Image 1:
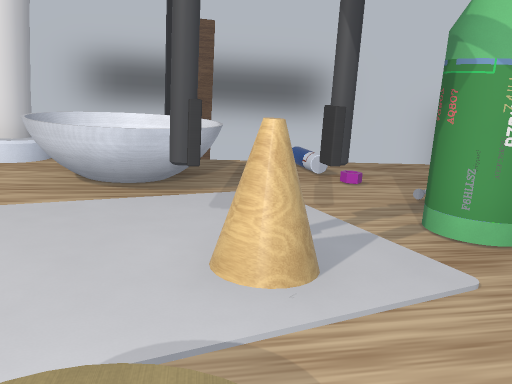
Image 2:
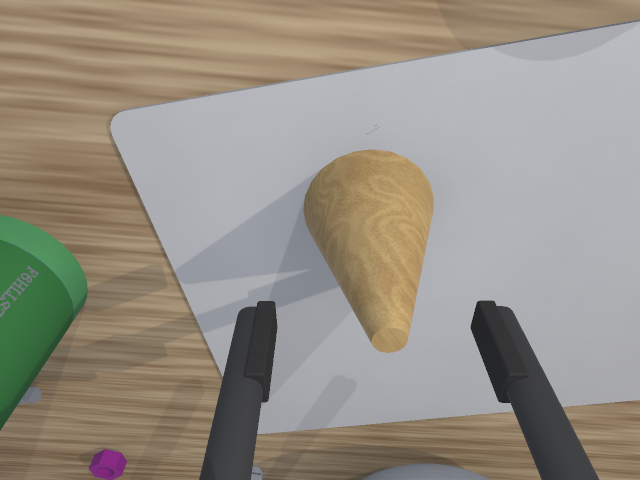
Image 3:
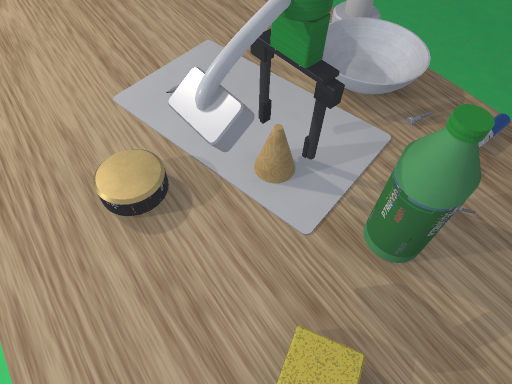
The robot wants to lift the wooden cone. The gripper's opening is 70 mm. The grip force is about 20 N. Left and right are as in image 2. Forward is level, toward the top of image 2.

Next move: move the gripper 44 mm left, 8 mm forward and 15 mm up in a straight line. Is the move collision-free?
No
